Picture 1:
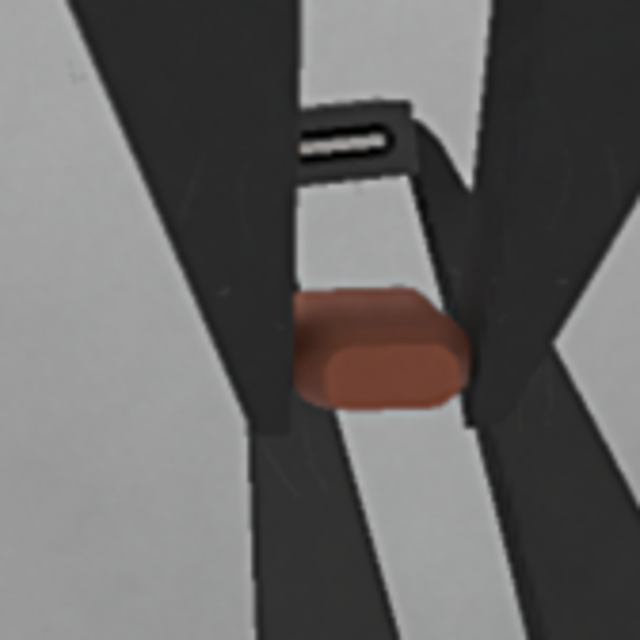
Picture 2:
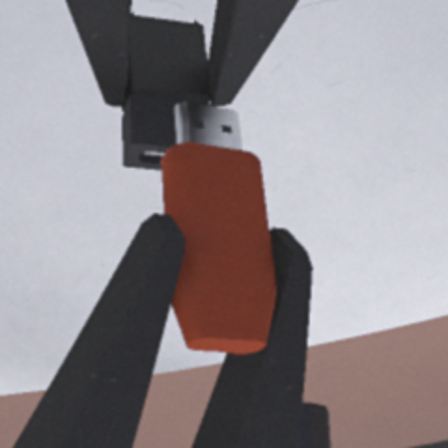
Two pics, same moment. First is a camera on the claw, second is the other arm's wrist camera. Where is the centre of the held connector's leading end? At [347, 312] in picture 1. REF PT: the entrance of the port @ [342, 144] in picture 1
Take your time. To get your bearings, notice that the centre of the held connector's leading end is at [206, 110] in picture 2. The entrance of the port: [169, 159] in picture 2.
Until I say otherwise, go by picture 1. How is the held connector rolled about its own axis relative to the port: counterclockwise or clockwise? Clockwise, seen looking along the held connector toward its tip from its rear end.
clockwise
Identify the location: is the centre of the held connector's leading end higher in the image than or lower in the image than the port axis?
lower
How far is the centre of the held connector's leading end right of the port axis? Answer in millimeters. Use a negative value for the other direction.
0
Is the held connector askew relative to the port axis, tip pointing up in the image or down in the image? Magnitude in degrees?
0°
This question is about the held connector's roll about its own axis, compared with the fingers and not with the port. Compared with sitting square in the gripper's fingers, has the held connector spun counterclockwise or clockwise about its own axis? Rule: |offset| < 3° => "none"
none
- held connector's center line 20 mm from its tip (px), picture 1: [374, 352]
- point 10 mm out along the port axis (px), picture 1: [354, 149]
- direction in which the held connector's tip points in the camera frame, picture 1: [-0.01, -0.20, 0.98]
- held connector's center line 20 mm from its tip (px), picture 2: [219, 258]
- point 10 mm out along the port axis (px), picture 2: [172, 225]
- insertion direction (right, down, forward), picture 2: [0.01, -0.80, 0.59]
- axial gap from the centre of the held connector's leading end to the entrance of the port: 1 mm
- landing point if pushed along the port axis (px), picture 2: [206, 104]
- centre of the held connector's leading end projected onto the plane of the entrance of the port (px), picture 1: [346, 310]
